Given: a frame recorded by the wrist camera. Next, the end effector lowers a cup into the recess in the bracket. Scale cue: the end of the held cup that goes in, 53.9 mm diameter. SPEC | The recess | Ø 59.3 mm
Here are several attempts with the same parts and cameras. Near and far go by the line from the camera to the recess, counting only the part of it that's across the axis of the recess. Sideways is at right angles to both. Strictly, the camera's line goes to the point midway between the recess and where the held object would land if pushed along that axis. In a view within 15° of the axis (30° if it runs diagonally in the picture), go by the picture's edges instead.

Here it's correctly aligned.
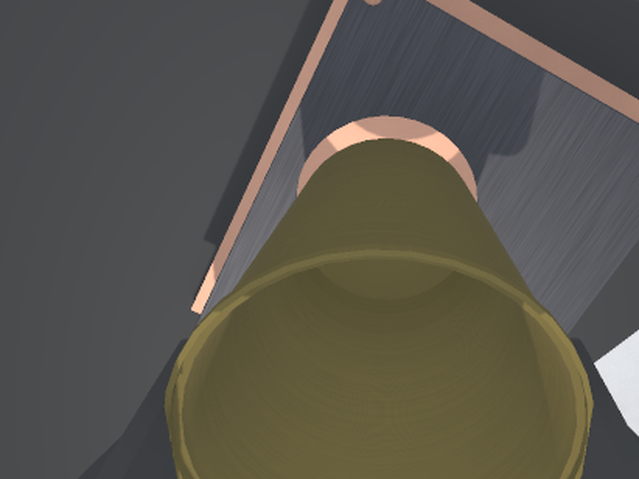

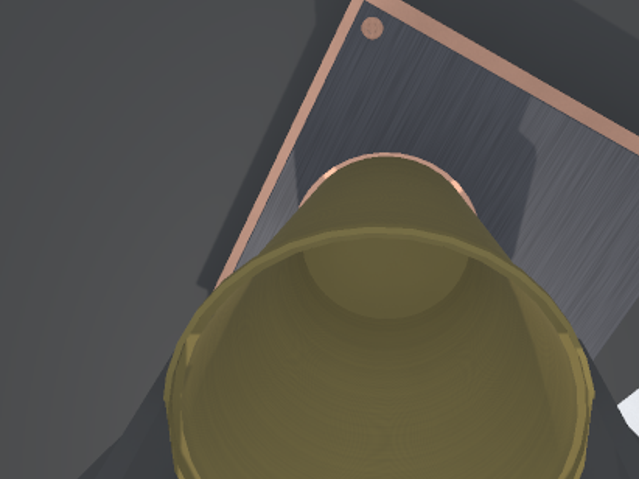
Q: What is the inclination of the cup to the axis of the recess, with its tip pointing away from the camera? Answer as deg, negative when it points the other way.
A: 0
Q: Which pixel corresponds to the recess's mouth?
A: (386, 246)
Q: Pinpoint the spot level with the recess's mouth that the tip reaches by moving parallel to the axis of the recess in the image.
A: (386, 239)
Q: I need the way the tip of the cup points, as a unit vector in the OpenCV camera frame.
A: [-0.02, -0.34, 0.94]
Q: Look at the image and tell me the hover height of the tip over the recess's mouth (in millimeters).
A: 2.1

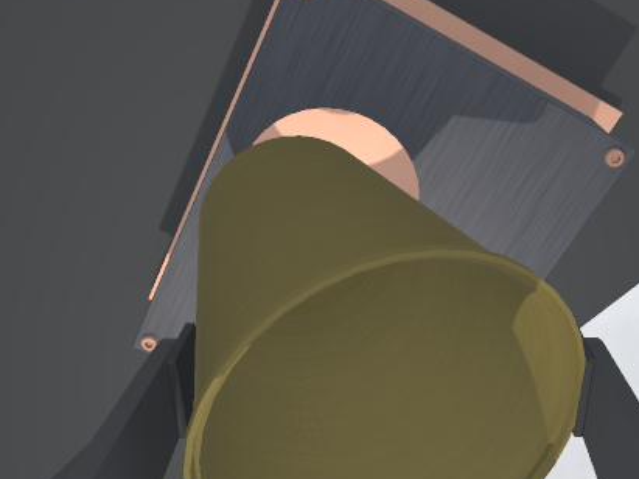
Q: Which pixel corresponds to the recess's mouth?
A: (329, 196)
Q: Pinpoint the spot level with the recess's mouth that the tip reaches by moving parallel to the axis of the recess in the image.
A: (303, 194)
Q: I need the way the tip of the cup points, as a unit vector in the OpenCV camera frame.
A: [-0.35, -0.42, 0.83]
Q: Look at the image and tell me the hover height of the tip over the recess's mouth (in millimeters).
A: 23.5

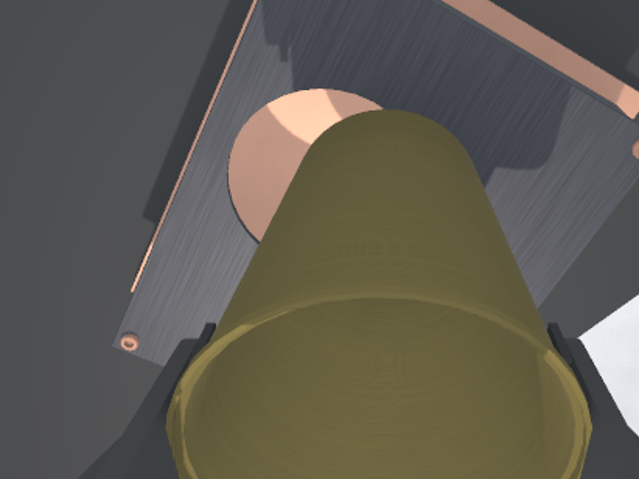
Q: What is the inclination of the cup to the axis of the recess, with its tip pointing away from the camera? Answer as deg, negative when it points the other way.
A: -5
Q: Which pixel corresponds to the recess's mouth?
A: (326, 187)
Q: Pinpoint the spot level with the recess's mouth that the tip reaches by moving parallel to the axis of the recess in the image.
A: (387, 191)
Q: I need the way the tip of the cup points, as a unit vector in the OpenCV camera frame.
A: [-0.02, -0.55, 0.84]
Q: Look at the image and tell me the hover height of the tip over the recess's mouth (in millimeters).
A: 2.6

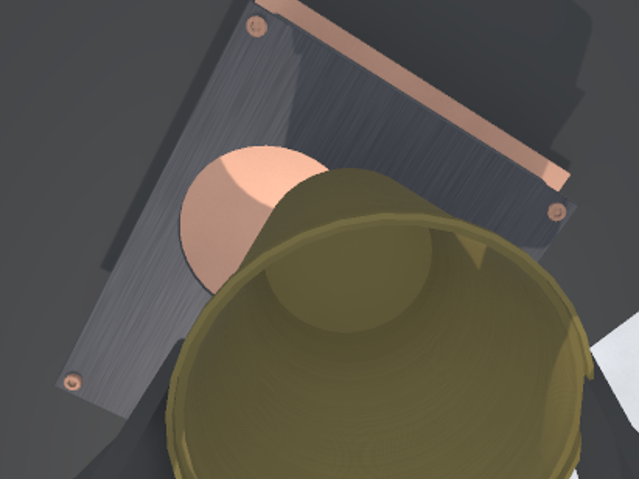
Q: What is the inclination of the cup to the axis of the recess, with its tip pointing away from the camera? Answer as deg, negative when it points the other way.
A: 5
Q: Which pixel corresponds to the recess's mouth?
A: (270, 236)
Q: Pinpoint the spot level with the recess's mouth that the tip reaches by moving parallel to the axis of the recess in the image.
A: (351, 240)
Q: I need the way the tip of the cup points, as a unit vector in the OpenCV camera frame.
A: [-0.16, -0.29, 0.94]
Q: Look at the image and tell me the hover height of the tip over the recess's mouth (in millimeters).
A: 13.0

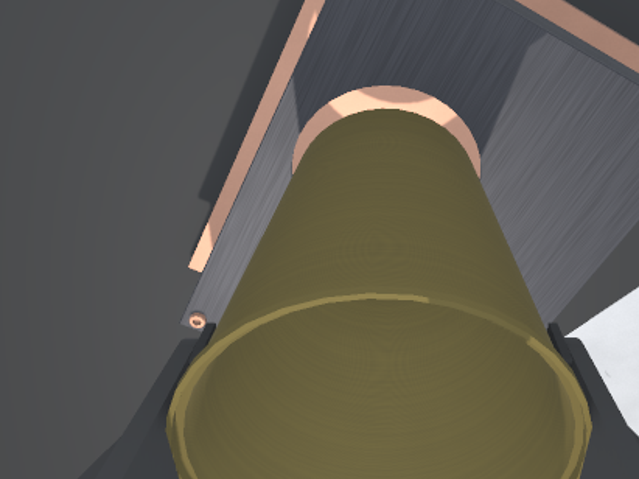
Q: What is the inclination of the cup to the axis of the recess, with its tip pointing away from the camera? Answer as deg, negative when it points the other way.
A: 0
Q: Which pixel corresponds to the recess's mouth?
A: (386, 177)
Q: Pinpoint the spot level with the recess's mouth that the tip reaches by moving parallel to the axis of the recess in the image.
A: (386, 175)
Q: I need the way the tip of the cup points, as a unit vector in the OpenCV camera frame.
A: [-0.02, -0.55, 0.83]
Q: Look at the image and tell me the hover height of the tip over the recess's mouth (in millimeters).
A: 11.9

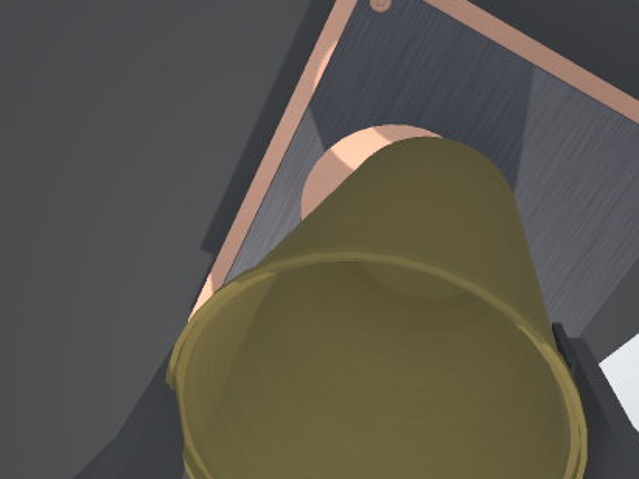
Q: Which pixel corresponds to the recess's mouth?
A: (393, 215)
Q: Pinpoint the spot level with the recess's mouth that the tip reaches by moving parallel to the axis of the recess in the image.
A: (426, 208)
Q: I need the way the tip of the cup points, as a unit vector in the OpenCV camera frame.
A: [0.13, -0.43, 0.89]
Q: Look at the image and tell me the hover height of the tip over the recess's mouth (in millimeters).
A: 10.8

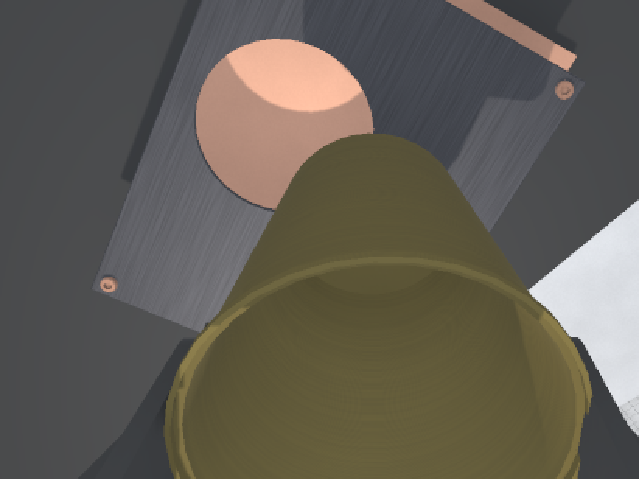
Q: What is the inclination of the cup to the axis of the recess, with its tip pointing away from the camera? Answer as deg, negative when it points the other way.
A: 0
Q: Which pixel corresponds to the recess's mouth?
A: (284, 131)
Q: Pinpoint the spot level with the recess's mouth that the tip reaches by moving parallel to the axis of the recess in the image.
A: (373, 182)
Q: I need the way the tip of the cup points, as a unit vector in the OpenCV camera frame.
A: [-0.07, -0.45, 0.89]
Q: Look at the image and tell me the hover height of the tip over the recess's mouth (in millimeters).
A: 32.0
